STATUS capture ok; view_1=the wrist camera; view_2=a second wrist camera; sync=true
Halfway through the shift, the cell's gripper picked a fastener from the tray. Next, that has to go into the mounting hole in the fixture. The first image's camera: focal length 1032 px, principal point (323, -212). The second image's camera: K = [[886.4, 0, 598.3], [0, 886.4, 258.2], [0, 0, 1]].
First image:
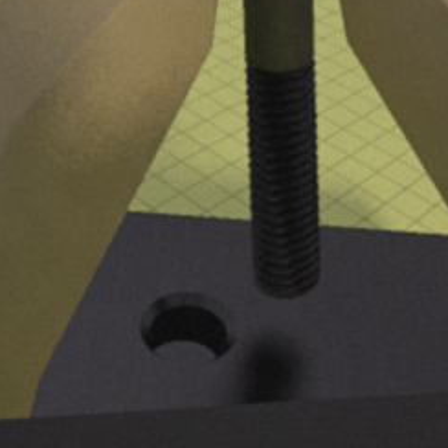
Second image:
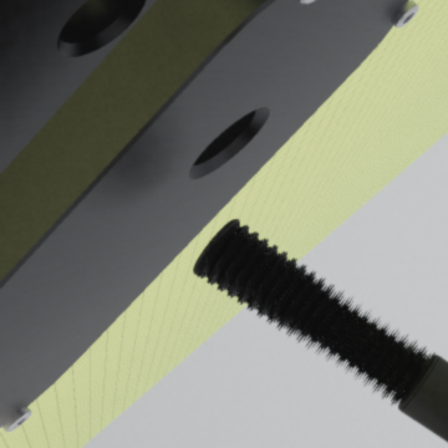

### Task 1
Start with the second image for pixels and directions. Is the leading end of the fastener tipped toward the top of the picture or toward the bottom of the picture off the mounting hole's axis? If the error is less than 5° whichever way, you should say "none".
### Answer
down

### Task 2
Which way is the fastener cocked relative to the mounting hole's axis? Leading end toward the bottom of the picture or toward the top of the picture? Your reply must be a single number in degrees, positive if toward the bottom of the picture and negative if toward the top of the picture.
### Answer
9.8

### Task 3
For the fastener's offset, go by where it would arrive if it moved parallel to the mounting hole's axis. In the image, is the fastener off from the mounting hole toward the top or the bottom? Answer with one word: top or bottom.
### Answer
bottom

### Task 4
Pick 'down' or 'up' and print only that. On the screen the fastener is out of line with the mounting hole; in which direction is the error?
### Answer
down

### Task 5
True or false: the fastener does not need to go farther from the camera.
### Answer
True

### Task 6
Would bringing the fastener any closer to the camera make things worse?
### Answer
No

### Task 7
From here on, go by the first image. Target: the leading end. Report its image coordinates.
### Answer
(286, 278)

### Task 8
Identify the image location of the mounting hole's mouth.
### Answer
(188, 326)

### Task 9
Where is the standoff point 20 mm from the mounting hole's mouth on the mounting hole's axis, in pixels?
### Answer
(205, 204)

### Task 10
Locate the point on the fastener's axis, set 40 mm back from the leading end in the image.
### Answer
(278, 16)

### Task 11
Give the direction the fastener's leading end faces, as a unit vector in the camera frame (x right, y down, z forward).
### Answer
[0.02, 0.98, 0.19]

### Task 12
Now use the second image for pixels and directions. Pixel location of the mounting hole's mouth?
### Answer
(230, 143)

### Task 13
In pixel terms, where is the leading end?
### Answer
(214, 245)

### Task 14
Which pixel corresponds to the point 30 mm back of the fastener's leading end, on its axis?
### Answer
(393, 365)

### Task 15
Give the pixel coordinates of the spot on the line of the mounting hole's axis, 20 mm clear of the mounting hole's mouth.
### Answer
(339, 249)

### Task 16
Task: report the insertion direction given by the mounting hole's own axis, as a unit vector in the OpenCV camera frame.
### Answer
[-0.69, -0.71, -0.12]

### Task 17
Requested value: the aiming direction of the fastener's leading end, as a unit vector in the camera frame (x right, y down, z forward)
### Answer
[-0.80, -0.58, -0.16]

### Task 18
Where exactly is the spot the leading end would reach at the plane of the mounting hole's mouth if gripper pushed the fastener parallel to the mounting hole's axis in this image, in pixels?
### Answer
(175, 207)

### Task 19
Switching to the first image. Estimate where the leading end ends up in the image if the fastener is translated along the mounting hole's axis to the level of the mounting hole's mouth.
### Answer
(280, 320)

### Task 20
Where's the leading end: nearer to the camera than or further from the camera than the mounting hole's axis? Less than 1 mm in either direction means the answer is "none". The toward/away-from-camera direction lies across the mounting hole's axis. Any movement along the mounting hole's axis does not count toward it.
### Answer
further
